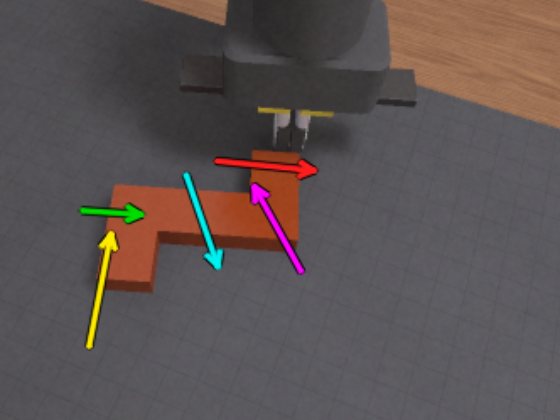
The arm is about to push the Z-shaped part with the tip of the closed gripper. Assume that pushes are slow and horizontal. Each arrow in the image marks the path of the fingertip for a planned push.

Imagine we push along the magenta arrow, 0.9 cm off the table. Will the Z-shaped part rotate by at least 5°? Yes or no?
Yes
